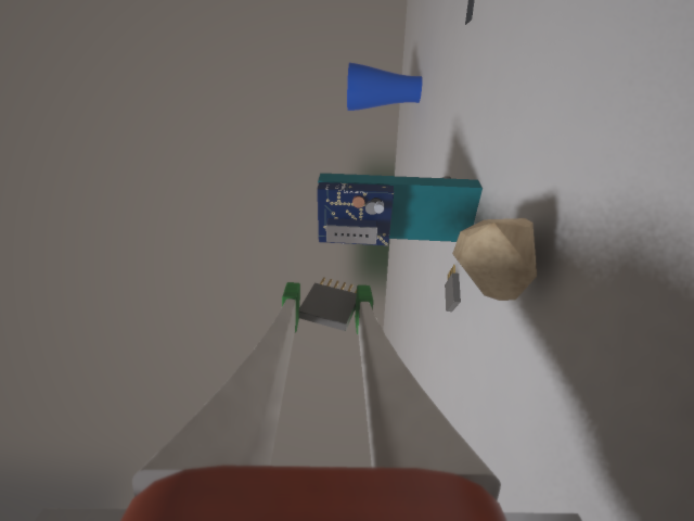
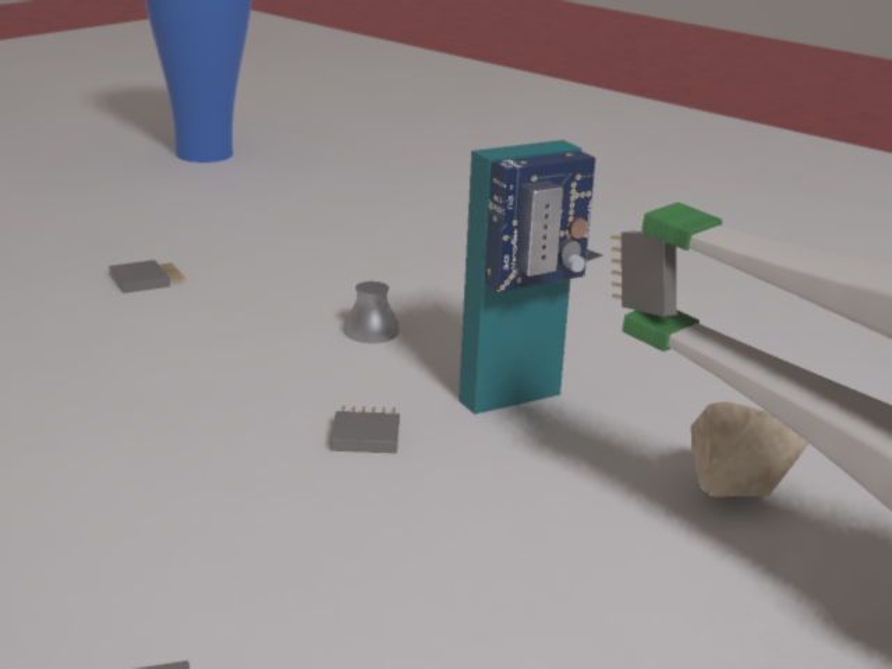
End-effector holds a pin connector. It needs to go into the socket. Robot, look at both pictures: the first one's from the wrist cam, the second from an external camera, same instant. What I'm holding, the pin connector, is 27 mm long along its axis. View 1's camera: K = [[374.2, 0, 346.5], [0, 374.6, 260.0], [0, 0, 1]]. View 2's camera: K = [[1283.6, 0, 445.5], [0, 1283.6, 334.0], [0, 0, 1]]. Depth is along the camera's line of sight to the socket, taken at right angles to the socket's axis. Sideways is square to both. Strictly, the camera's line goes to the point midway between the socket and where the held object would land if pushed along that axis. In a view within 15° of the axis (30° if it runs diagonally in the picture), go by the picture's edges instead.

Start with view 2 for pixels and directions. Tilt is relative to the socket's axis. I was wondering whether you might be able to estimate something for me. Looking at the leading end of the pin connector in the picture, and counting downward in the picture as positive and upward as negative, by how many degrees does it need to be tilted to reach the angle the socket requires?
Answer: -12°

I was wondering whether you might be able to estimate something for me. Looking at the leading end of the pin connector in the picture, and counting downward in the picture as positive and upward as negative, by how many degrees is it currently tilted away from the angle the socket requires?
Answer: +12°

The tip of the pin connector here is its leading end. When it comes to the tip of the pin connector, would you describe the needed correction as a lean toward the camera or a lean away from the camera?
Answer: Toward

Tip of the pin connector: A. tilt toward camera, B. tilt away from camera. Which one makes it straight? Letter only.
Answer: A

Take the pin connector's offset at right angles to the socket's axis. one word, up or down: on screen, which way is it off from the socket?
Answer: up

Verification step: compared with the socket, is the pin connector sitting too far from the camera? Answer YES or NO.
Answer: NO

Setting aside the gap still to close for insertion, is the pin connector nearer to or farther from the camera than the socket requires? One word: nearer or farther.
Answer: nearer

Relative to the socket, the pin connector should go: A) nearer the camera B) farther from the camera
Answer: B
